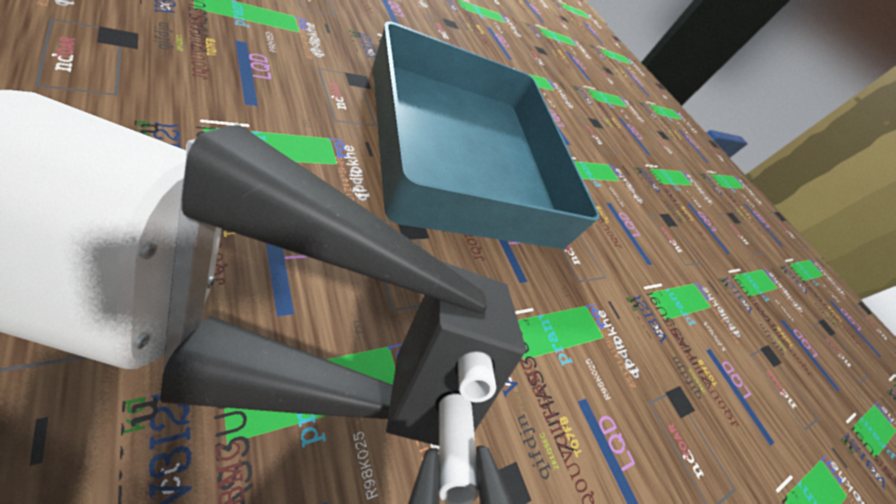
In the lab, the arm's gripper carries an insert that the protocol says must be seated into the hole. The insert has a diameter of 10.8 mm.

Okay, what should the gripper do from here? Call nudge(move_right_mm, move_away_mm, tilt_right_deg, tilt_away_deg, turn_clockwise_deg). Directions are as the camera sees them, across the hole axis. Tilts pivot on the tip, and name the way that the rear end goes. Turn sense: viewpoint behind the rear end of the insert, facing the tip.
nudge(-0.4, 0.0, 0, -1, 0)

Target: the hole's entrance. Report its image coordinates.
x=453, y=404

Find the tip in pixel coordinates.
x=455, y=405

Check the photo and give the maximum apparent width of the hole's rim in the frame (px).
38 px

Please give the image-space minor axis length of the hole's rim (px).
27 px

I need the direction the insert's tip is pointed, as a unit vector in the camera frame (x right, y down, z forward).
[-0.02, -0.46, 0.89]

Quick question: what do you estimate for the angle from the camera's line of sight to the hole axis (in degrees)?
48°

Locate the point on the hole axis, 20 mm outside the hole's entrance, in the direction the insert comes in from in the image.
x=456, y=459

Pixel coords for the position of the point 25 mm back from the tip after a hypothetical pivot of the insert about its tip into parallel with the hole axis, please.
x=458, y=478

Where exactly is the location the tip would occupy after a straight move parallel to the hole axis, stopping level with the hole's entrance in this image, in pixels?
x=455, y=404

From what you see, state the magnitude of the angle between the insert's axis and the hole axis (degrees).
1°
